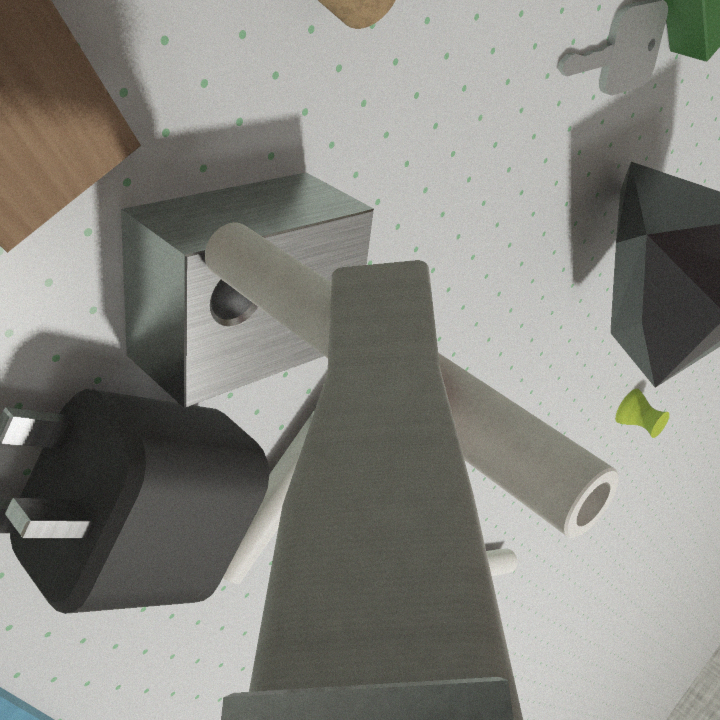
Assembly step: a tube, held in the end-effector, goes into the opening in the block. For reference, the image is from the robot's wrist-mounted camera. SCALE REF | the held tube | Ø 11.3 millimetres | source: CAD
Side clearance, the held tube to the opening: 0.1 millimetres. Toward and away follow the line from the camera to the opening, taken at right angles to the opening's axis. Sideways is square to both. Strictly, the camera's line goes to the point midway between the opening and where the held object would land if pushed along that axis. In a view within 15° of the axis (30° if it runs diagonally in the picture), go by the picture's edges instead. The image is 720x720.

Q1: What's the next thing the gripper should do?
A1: Move the tube 0.69 cm toward the bottom of the picture and 1.12 cm away from the viewer. Then slide it straight in.

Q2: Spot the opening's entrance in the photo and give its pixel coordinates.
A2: (237,296)

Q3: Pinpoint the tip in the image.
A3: (229,249)

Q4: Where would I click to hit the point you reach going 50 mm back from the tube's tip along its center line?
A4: (401,369)

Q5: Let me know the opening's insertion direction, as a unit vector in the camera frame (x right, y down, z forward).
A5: [-0.66, -0.46, 0.59]

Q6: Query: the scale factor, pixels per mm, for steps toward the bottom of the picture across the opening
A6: 4.8

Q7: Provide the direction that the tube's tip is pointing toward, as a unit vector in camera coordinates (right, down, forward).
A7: [-0.65, -0.47, 0.60]

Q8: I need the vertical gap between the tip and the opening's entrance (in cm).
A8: 0.19 cm

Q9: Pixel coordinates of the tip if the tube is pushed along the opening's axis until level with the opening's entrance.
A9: (223,245)
